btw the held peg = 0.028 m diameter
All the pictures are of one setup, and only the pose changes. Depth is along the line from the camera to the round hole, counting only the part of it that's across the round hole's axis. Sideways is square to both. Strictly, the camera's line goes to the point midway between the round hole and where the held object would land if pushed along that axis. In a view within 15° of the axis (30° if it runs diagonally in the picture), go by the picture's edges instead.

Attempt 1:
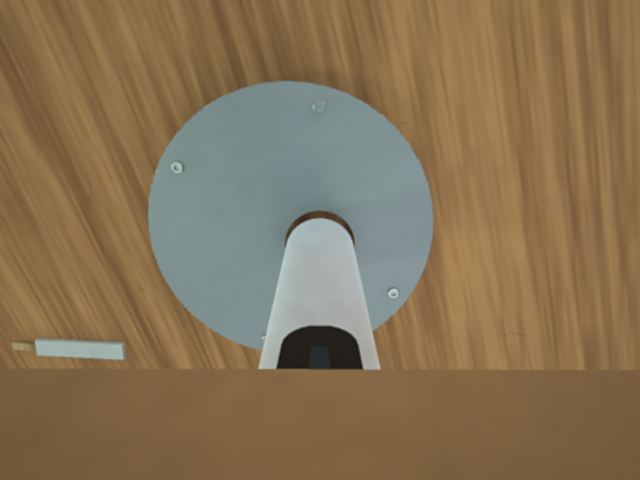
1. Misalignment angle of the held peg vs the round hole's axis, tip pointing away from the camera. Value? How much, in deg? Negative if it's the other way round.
0
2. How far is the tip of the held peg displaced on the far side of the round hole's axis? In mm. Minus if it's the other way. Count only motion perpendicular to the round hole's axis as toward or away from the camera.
0.0
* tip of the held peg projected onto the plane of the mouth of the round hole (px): (319, 244)
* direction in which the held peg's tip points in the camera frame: [0.00, -0.33, 0.95]

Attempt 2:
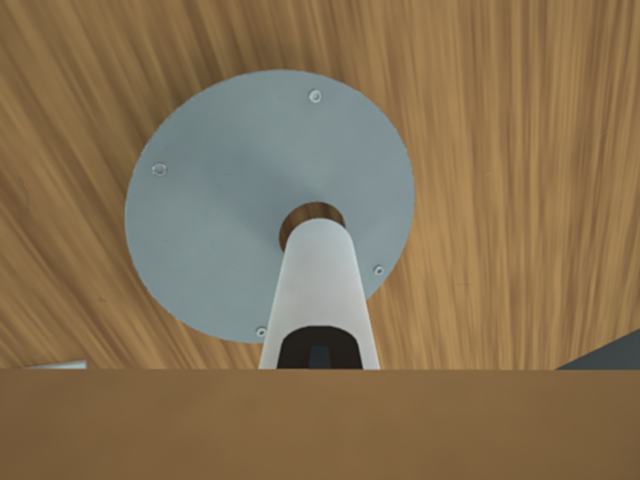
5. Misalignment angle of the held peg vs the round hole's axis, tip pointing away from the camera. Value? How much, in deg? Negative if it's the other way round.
16
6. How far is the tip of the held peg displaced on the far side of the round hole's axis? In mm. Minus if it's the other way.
2.4
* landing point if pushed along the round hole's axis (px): (312, 240)
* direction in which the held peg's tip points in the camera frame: [0.00, -0.33, 0.95]

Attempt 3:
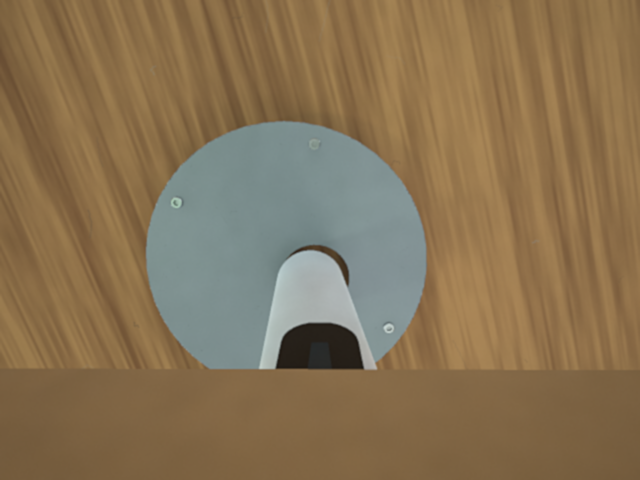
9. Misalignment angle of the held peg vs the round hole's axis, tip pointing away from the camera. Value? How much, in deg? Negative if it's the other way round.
2
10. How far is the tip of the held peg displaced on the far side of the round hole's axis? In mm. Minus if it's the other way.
0.2
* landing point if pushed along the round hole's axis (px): (310, 278)
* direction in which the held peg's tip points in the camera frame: [-0.05, -0.18, 0.98]

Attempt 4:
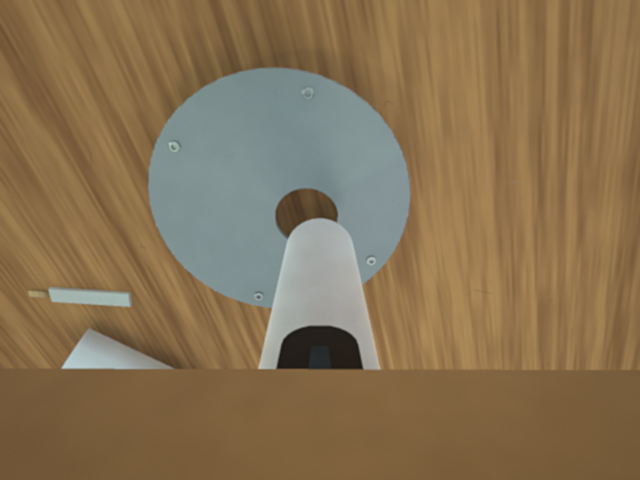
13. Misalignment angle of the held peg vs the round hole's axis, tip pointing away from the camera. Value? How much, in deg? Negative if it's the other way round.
11
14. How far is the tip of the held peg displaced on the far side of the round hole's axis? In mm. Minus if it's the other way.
0.1
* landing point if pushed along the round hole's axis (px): (319, 218)
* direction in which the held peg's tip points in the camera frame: [0.00, -0.33, 0.95]

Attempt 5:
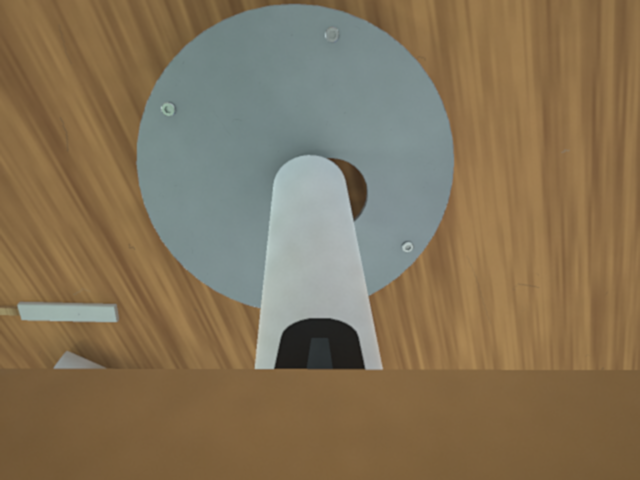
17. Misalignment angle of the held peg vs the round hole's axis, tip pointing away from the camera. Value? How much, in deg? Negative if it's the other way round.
-10
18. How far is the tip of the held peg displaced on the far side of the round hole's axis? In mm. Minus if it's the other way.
-4.9
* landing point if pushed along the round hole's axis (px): (309, 186)
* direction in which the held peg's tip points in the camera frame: [-0.04, -0.58, 0.81]

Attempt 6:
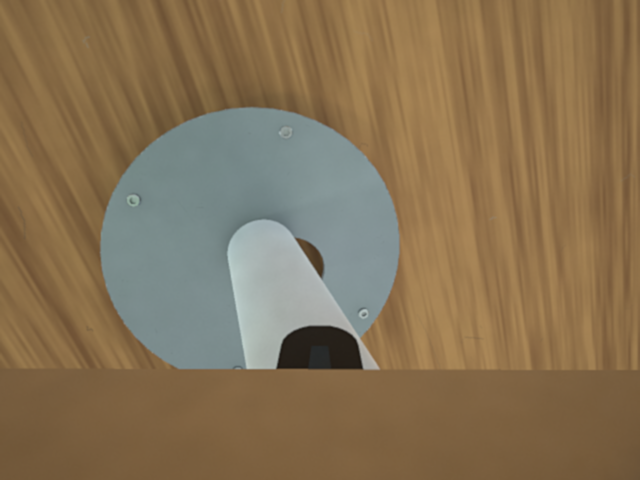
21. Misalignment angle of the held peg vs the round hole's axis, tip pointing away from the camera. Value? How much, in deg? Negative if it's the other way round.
-1
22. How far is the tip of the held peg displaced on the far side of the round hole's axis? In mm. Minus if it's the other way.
-11.4
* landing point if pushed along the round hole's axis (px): (262, 251)
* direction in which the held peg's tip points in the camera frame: [-0.26, -0.32, 0.91]

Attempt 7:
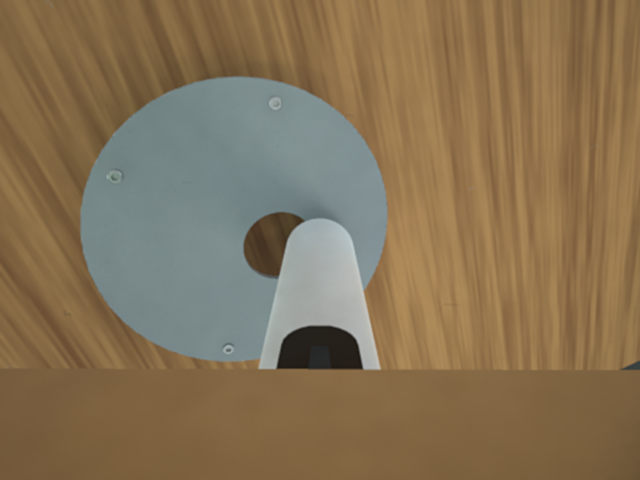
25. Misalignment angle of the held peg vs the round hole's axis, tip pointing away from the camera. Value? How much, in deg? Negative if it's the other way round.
11
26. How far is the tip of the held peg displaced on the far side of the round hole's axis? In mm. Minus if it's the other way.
7.9
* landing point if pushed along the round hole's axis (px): (315, 244)
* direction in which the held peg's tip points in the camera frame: [0.00, -0.33, 0.95]
